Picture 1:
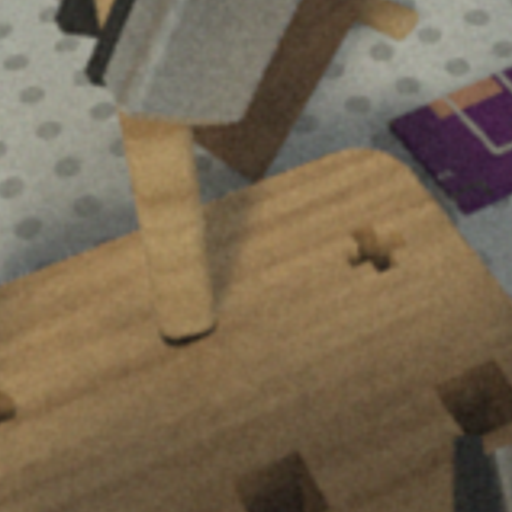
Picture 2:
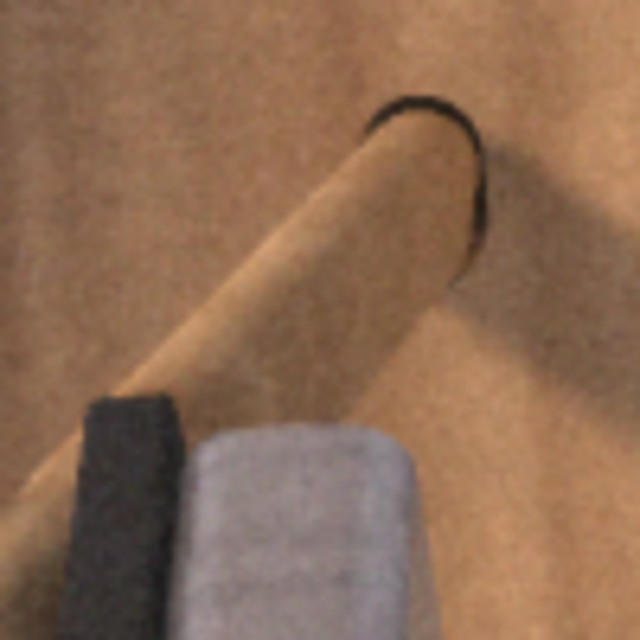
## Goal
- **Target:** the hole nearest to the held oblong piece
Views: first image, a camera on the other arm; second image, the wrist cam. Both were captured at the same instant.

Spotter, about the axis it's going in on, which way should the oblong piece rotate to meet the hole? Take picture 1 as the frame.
Counterclockwise
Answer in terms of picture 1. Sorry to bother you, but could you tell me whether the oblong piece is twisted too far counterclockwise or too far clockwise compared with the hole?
Clockwise
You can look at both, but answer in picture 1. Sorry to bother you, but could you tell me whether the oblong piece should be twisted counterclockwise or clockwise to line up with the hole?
Counterclockwise
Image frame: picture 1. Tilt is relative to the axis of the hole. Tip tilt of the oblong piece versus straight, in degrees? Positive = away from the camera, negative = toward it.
+5°
